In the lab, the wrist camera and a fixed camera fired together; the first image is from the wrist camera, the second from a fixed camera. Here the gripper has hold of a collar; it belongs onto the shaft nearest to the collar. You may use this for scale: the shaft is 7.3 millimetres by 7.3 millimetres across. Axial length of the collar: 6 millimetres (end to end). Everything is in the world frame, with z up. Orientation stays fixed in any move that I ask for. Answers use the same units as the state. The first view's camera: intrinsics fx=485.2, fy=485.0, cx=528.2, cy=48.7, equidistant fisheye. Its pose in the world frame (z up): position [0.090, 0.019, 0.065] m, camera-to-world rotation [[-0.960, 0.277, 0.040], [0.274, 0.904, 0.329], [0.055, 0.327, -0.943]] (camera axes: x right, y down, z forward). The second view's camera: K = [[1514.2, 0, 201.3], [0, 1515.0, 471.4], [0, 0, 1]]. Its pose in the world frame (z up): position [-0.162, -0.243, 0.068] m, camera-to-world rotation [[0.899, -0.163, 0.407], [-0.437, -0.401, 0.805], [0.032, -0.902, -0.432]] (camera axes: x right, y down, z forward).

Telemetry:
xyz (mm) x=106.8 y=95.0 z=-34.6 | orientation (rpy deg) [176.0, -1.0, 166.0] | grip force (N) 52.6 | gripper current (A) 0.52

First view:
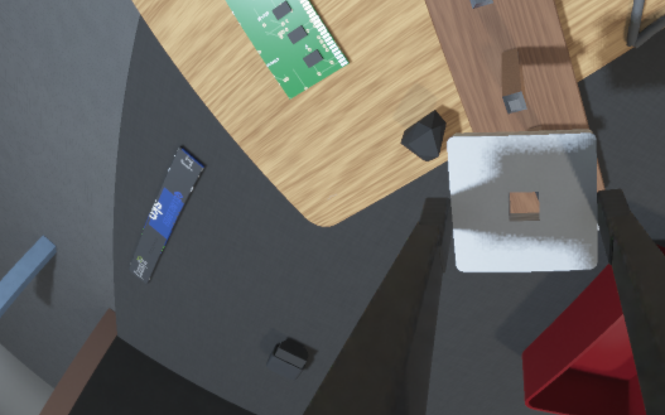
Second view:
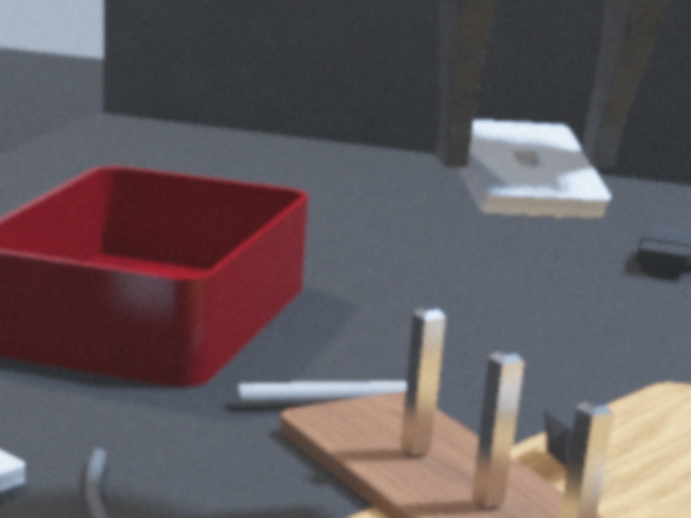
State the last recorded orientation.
[176.0, -1.0, 166.0]
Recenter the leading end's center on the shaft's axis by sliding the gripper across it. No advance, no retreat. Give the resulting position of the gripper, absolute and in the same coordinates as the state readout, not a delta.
x=107.0 y=91.9 z=-34.6
